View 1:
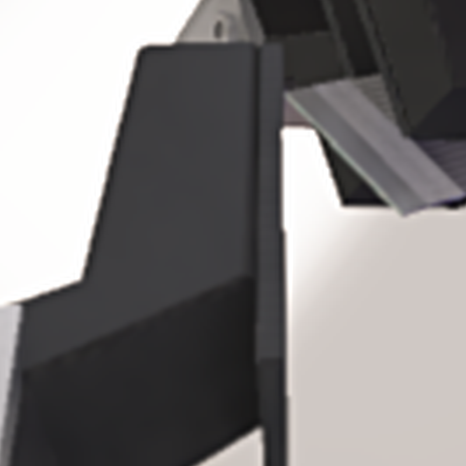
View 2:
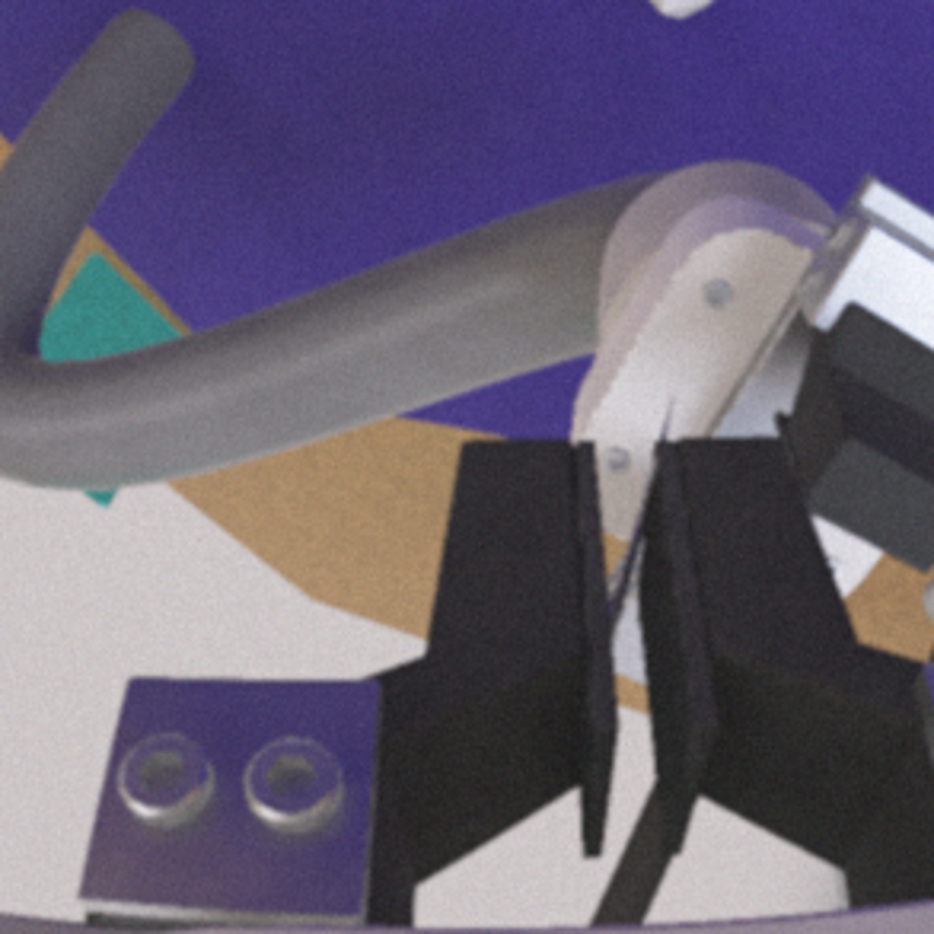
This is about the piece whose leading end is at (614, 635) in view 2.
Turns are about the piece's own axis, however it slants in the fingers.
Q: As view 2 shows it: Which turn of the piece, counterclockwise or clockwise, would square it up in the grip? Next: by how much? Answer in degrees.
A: Counterclockwise, 18 degrees

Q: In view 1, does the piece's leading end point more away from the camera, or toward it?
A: Toward
